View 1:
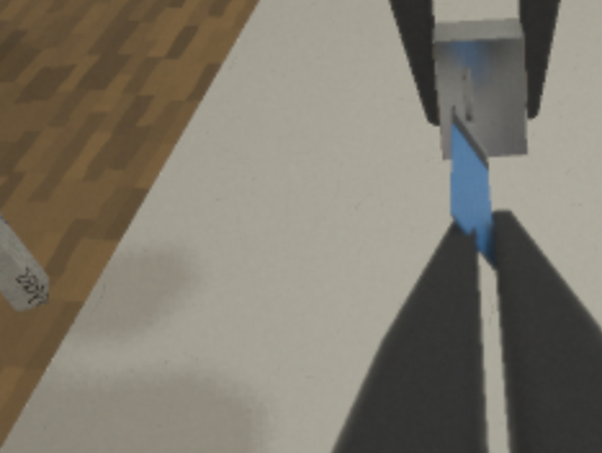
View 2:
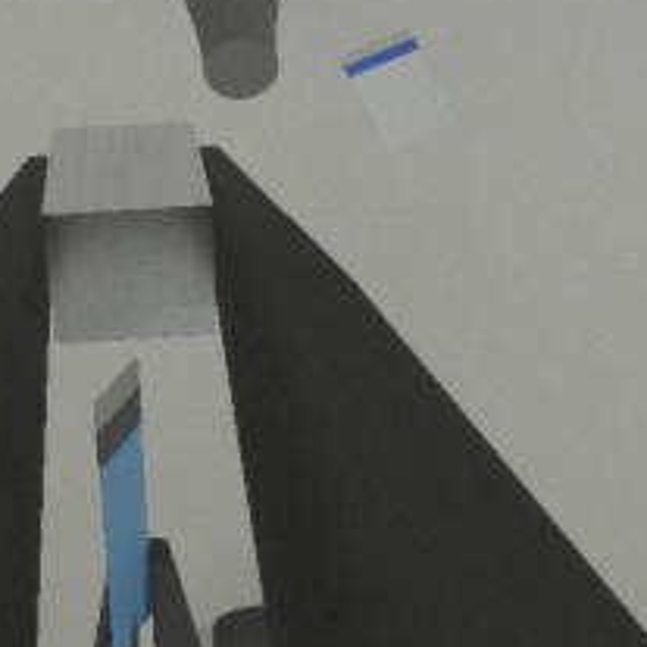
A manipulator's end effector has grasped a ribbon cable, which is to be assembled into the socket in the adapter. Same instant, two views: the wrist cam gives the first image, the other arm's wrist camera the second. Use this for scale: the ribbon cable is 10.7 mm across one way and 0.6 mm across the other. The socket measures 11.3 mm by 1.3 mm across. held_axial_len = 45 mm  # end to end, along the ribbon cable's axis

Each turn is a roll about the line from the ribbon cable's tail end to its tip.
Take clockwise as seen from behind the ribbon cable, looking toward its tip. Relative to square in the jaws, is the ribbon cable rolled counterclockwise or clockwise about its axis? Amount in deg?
Counterclockwise, 31°

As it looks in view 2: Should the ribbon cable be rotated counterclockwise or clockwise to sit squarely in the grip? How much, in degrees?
Counterclockwise, 31°

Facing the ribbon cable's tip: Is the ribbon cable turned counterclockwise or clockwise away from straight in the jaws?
Clockwise
